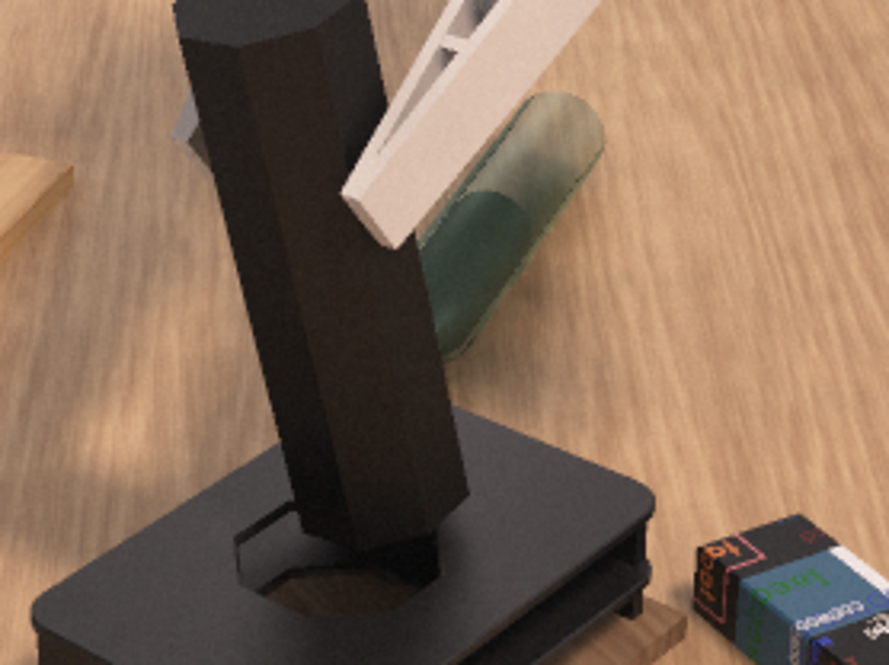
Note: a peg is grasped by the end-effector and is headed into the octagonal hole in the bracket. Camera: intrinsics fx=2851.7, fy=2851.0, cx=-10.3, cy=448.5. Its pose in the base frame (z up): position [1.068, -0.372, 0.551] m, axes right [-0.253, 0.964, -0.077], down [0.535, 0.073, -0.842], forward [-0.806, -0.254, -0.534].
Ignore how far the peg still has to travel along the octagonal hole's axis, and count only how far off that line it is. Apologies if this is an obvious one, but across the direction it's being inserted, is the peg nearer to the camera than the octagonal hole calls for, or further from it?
further
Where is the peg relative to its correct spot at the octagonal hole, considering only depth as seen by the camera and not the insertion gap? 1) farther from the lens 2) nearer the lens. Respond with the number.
1
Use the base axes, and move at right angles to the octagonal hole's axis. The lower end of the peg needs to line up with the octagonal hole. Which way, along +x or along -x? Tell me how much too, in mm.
12.6 mm +x
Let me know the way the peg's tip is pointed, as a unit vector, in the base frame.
[-0.07, 0.17, -0.98]
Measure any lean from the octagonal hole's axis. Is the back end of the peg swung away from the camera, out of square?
No
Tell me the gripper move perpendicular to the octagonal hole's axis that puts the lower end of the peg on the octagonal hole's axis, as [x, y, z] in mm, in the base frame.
[12.6, -5.3, 0.0]
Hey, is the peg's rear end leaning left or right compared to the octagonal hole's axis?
Left
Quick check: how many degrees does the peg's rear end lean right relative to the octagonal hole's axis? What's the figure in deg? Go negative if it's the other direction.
-10
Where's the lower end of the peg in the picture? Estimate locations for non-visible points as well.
(381, 494)
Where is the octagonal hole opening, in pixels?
(338, 554)
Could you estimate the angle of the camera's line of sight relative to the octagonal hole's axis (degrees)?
55
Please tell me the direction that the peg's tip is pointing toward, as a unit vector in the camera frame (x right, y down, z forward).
[0.26, 0.81, 0.53]
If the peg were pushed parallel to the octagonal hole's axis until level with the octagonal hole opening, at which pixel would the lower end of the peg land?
(381, 514)
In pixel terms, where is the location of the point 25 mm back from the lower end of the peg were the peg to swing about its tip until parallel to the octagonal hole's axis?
(380, 366)
